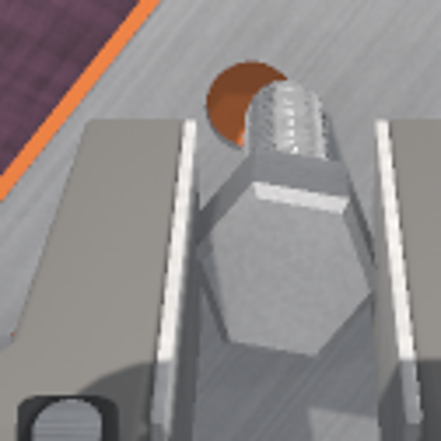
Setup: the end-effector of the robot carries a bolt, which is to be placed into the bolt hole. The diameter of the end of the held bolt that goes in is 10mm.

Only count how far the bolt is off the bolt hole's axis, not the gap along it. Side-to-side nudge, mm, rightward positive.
-4.4 mm

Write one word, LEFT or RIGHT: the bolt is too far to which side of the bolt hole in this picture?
RIGHT
